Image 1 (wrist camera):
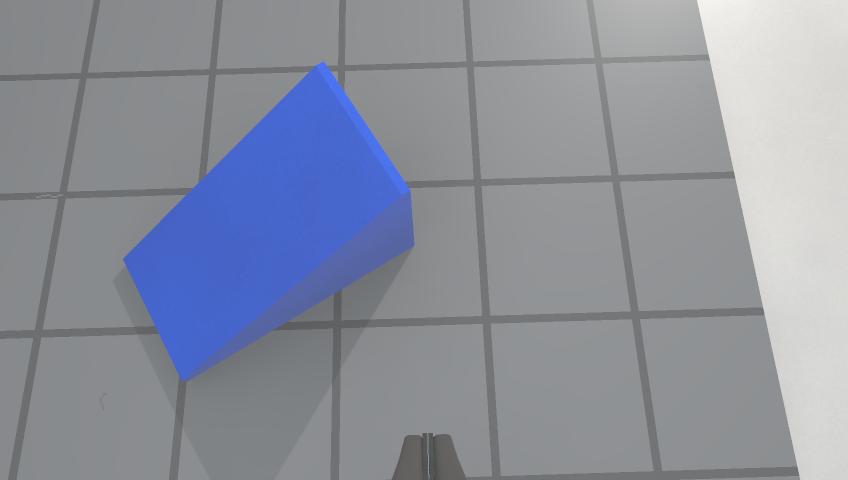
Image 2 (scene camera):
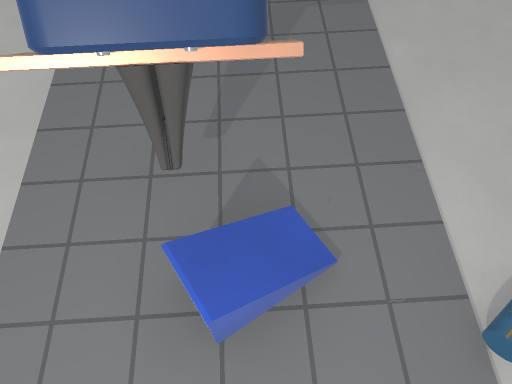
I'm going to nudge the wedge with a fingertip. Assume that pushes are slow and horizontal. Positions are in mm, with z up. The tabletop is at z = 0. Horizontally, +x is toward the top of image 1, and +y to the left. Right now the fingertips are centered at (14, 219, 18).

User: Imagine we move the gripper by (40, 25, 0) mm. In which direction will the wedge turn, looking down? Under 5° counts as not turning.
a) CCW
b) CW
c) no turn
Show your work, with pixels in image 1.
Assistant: The push goes from (428, 448) to (314, 254).
In image 1, it goes mostly up.
The center of mass is at (292, 219). Projected to the push's height, it's at (286, 210).
The push's line passes through the center of mass.
Pushing up, through the center of mass, slides it with almost no turn.
Answer: c

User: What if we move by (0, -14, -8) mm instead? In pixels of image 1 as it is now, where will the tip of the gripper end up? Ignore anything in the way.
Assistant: (492, 447)
